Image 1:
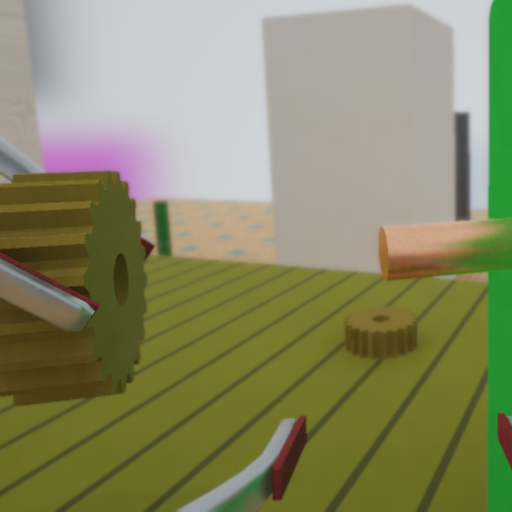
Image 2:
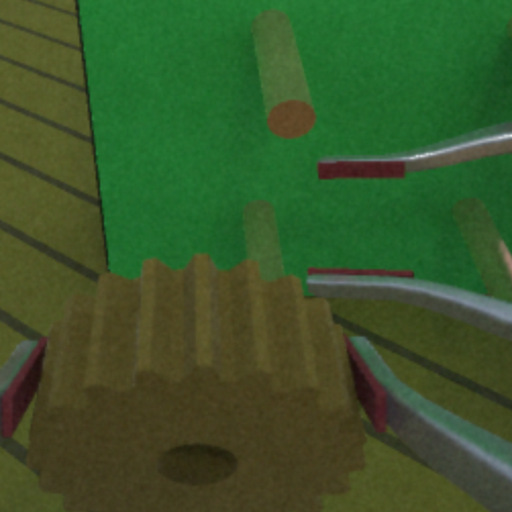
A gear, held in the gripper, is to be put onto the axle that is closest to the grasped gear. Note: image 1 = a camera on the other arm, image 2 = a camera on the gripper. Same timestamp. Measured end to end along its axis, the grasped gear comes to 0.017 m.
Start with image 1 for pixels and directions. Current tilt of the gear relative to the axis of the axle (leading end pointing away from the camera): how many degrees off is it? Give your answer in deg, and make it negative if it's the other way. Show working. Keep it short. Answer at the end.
Leading end at (121,279)
10 mm back along its center line: (70,283)
If it were straight, that would be at (70,283)
The difference has a component of 0.0 px towards the camera
At about 1.74 px/mm, that's 0.0 / 1.74 = 0.0 mm
Its tail end leans asin(0.0 / 10) = 0° that way
Answer: 0

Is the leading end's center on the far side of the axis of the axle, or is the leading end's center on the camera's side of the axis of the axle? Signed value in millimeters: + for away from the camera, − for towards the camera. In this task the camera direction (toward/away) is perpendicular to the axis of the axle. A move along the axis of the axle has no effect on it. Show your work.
Image 1: leading end at (121,279), axle at (383,253)
Image 2: leading end at (195,354), axle at (291,119)
Let g be the gap along the axis, d the offset away from image 1's camera, and s the offset downward in image 1
s ≈ 1.2 mm
In image 1 it looks 56.7 mm out along the axis: 0.98 g + 0.18 d = 56.7
In image 2 it looks -23.0 mm across the axis (right is positive): -1.0 d = -23.0
Solving: g = 53.6 mm, d = 23.0 mm
Answer: 23.0

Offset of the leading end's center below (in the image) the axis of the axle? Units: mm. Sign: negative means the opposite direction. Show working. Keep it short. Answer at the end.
Leading end at (121,279), axle at (383,253)
Gap along the axis ≈ 53.5 mm
Pushed straight on, it lands at (366,260)
Its miss has a component of 5.7 px down in the image
Scale that way ≈ 4.63 px/mm
Offset = 5.7 / 4.63 = 1.2 mm
Answer: 1.2
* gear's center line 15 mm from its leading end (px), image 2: (196,448)
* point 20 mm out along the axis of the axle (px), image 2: (304,180)
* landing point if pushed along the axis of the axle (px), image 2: (193,144)

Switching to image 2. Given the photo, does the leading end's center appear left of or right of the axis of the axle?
left

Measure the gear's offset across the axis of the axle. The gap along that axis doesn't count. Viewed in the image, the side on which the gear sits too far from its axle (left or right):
Left
